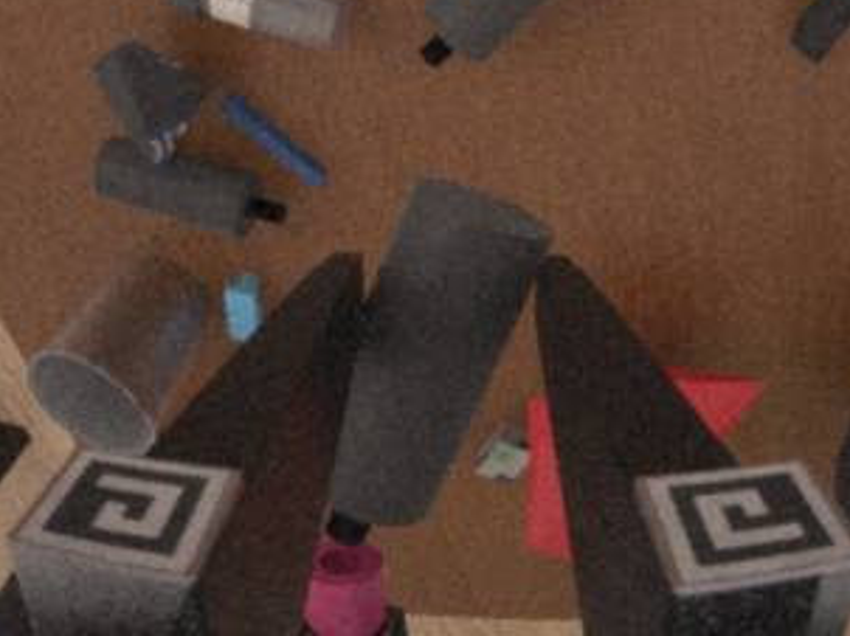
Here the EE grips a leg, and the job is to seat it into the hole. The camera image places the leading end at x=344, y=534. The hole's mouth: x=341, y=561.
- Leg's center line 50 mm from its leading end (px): x=419, y=363
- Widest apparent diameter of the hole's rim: 47 px
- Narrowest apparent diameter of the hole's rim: 26 px
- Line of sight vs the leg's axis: 53°
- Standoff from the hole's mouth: 7.8 mm
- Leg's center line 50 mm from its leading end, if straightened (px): x=334, y=346
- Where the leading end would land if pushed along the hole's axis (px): x=346, y=559
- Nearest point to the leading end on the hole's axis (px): x=339, y=536

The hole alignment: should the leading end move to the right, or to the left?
Left

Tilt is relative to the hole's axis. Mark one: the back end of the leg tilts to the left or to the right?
right

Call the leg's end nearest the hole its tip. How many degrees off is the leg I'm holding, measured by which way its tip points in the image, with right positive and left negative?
-20°

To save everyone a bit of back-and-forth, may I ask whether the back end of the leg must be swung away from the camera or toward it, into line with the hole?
Away

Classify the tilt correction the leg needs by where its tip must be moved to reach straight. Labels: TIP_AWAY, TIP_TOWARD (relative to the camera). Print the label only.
TIP_TOWARD
